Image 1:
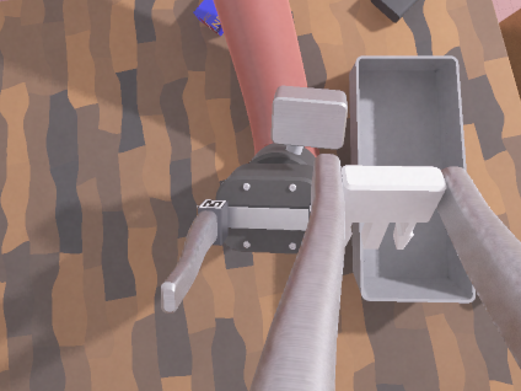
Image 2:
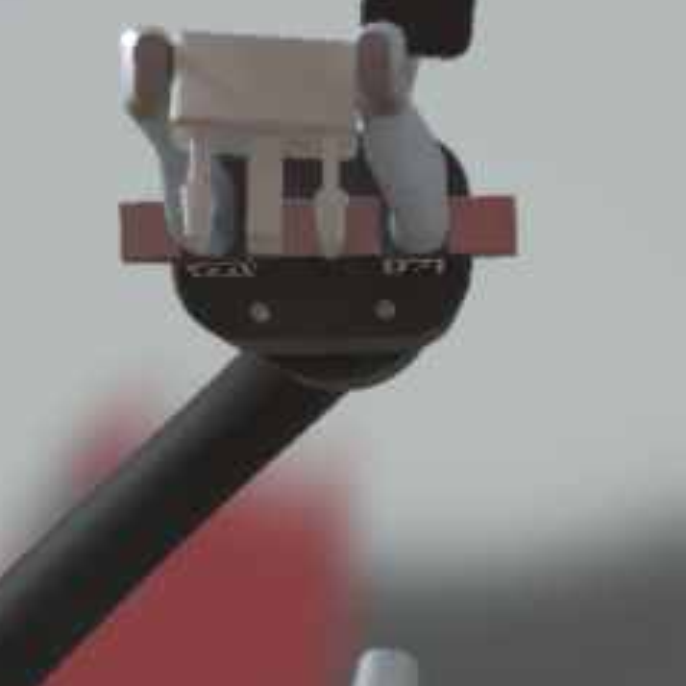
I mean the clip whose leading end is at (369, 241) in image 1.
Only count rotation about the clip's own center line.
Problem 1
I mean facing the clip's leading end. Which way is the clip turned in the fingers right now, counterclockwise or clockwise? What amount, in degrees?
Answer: clockwise, 6°
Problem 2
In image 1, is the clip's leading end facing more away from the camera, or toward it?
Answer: away
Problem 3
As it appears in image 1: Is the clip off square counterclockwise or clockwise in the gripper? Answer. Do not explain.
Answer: counterclockwise
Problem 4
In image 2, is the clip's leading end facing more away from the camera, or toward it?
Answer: toward
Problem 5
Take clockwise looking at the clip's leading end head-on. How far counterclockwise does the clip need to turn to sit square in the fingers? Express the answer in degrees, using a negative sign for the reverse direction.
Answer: 6
